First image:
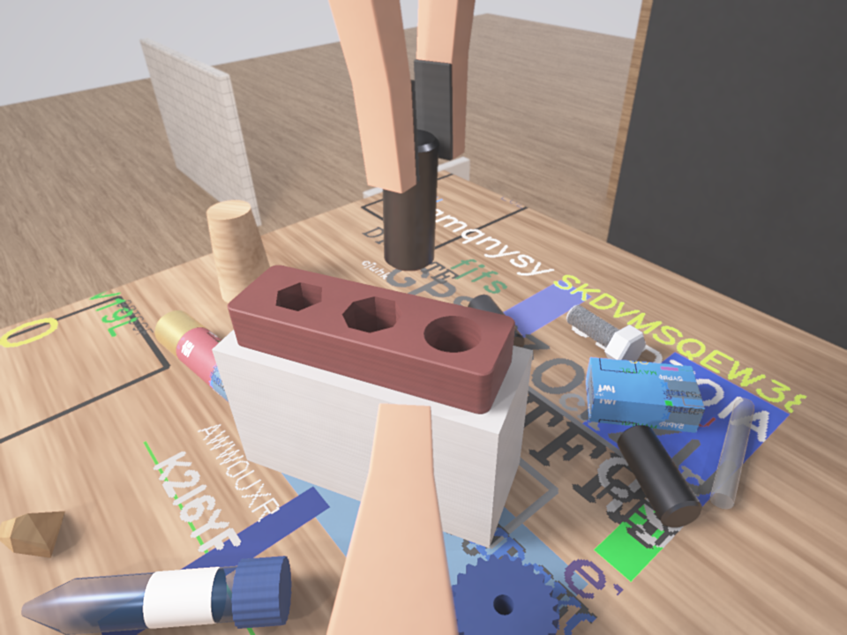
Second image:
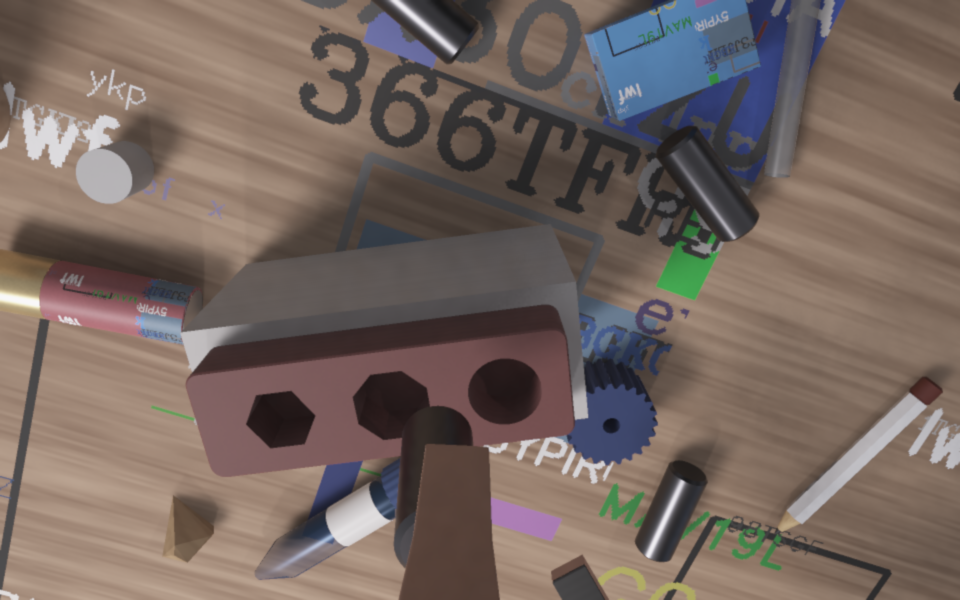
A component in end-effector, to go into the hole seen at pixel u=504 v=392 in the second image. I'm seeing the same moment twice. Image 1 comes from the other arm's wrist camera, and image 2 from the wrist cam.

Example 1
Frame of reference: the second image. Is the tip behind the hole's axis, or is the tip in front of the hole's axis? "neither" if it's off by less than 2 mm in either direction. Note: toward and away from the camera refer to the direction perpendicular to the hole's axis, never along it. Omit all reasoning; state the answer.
neither
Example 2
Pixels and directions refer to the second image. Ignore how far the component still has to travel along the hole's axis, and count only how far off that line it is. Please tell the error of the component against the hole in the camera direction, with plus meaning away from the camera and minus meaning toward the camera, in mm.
-1 mm
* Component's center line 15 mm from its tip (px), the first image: (409, 217)
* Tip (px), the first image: (409, 259)
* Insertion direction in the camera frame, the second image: [-0.02, -0.35, 0.94]
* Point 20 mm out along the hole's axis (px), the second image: (509, 431)
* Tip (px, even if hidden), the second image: (437, 434)
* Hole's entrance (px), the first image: (453, 333)
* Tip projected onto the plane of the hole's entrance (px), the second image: (440, 388)
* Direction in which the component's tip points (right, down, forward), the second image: [-0.06, -0.33, 0.94]
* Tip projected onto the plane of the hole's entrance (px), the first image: (411, 316)
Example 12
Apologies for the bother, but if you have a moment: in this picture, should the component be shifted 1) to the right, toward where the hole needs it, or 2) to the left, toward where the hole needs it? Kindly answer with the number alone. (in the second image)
1
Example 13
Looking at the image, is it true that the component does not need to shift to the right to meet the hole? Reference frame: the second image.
No
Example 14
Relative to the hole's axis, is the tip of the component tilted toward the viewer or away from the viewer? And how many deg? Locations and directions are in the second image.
1° away
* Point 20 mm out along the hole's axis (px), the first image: (453, 283)
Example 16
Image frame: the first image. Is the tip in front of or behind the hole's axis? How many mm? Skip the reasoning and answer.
10 mm behind
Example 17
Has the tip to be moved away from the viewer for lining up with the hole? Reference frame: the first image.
No
